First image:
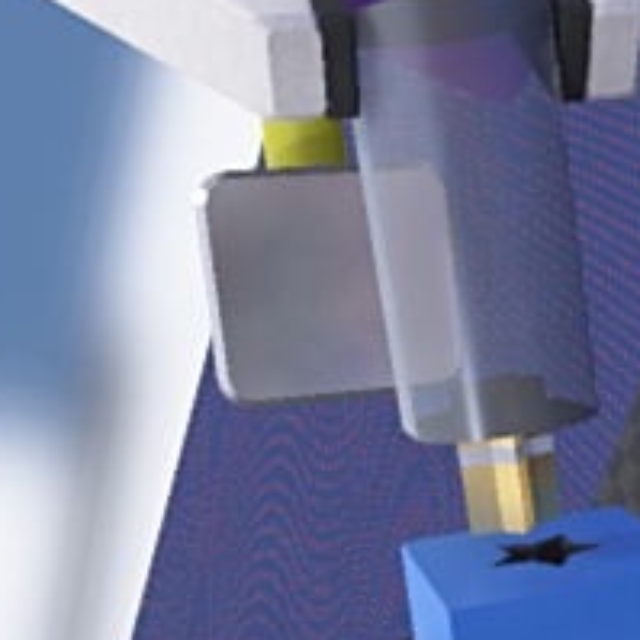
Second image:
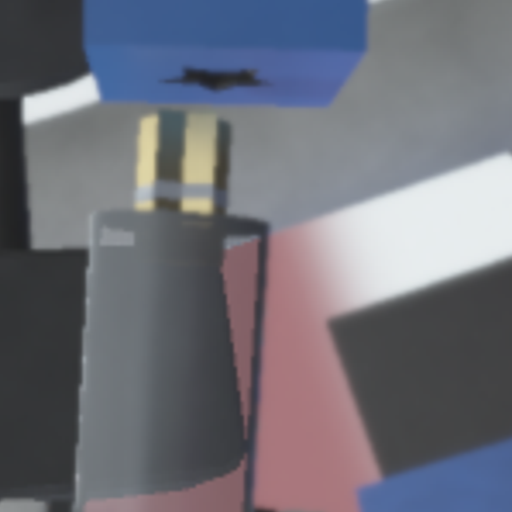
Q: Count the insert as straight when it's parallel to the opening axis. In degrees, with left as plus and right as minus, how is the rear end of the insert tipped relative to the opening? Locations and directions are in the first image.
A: +2°
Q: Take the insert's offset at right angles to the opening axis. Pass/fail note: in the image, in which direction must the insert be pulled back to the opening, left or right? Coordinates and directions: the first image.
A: Right
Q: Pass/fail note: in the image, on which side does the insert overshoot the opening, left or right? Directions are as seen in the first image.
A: Left
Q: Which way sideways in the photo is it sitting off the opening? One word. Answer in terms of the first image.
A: left
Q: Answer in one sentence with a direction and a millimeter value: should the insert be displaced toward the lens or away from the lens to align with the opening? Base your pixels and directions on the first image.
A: It should be displaced 1 mm away from the lens.
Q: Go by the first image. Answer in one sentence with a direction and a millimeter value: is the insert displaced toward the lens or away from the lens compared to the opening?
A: It is displaced 1 mm toward the lens.
